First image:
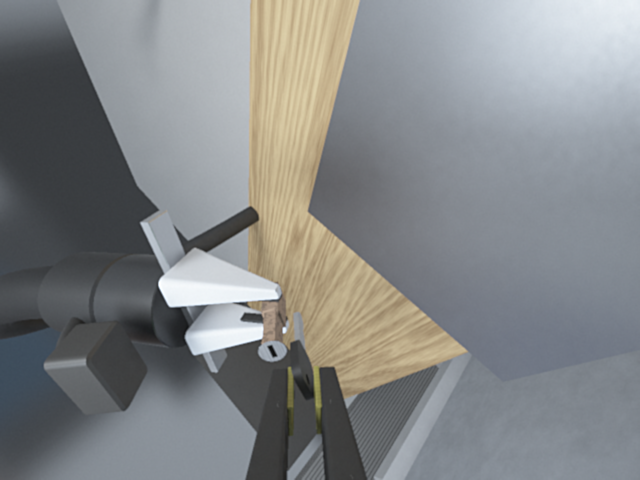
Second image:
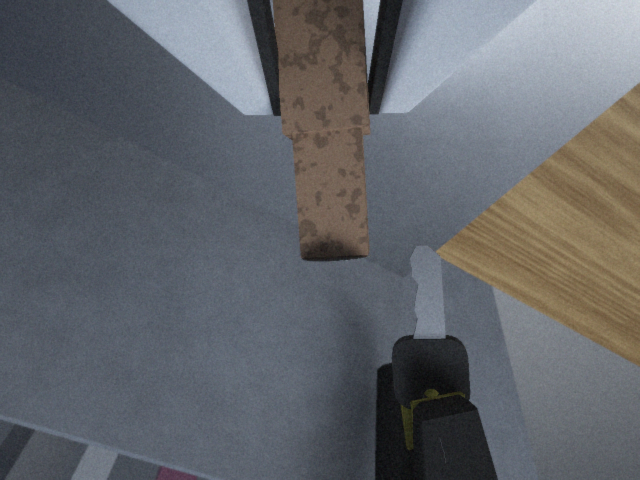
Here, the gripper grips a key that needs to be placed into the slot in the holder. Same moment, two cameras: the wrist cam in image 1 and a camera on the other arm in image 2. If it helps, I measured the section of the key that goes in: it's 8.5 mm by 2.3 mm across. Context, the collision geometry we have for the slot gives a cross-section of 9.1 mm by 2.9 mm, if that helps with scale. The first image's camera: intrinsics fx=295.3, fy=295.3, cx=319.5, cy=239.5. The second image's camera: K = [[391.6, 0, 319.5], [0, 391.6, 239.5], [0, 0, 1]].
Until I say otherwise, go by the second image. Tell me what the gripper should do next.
Twist the key 3° clockwise, as seen from its back end. Shift the key 18.8 mm left and 19.8 mm to the near side. Then slide it straight in.

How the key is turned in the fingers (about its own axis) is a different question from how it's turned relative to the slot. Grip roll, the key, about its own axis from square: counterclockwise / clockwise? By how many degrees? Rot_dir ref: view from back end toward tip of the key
counterclockwise, 20°
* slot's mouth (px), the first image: (272, 351)
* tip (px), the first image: (298, 315)
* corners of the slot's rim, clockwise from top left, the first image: (266, 346), (272, 344), (278, 356), (272, 357)
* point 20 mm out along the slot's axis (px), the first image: (271, 384)
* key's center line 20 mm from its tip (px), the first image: (300, 345)
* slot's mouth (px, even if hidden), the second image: (336, 256)
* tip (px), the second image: (421, 245)
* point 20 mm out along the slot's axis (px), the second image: (342, 351)
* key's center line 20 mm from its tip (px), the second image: (426, 324)
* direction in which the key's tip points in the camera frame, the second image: [-0.09, -0.99, -0.09]
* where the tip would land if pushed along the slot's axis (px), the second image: (421, 241)
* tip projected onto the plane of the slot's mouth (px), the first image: (298, 313)

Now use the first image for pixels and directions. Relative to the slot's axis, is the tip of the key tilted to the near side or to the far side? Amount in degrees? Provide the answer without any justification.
far side, 1°
